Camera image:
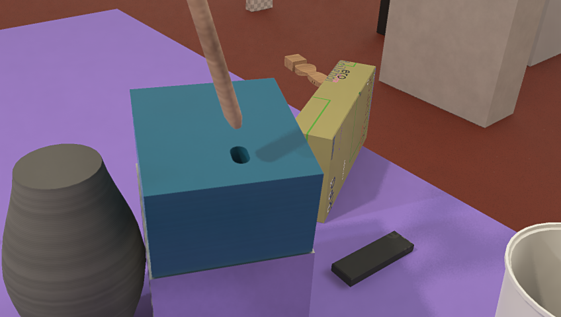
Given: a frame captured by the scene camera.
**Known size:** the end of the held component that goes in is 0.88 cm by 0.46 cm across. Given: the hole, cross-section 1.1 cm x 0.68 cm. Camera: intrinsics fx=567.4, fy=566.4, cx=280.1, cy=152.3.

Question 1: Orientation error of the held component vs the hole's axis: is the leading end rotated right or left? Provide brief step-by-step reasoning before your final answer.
Leading end at [236, 125]
30 mm back along its center line: [211, 48]
If it were straight, that would be at [238, 49]
The difference has a component of 26.5 px left
At about 3.08 px/mm, that's 26.5 / 3.08 = 8.6 mm
Its rear end leans asin(8.6 / 30) = 17° that way, so its leading end points right
Final answer: Right
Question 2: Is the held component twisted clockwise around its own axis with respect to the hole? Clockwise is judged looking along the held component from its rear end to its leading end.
No
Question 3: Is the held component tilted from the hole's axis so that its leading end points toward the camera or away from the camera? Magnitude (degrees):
5 degrees toward
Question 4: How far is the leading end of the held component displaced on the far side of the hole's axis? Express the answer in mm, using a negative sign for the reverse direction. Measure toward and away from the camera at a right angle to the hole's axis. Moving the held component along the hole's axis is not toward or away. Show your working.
Leading end at [236, 125], hole at [239, 154]
Gap along the axis ≈ 16.3 mm
Pushed straight in, it lands at [235, 161]
Its miss has a component of 7.0 px toward the camera
Scale that way ≈ 1.63 px/mm
Offset = 7.0 / 1.63 = 4.3 mm
Final answer: -4.3
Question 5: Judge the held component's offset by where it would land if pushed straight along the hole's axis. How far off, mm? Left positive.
1.7 mm
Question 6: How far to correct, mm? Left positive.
-1.7 mm
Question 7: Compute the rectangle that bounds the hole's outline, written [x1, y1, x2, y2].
[229, 146, 250, 163]
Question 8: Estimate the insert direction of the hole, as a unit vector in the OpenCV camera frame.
[-0.07, 0.79, 0.61]
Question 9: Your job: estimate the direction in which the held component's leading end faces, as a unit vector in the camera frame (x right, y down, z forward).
[0.22, 0.82, 0.53]
